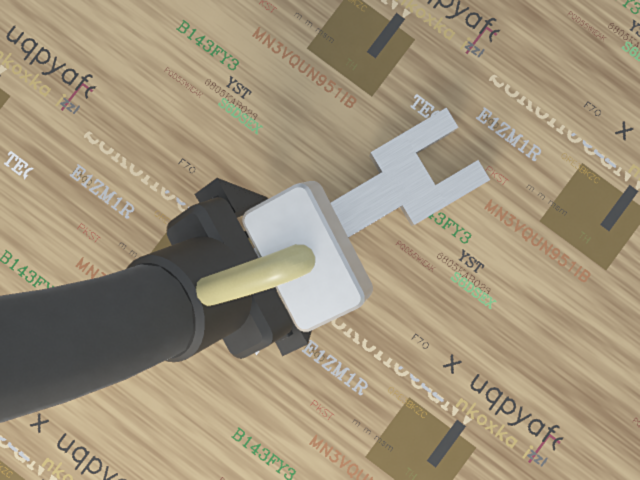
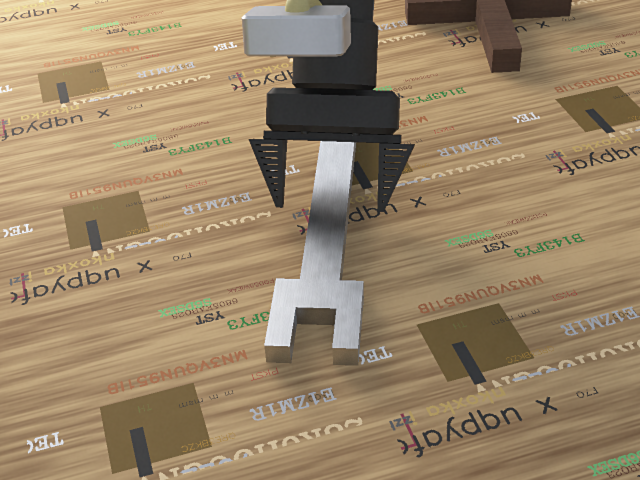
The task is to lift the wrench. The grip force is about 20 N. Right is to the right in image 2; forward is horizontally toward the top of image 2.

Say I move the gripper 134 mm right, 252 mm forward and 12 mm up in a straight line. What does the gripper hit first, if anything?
The wrench
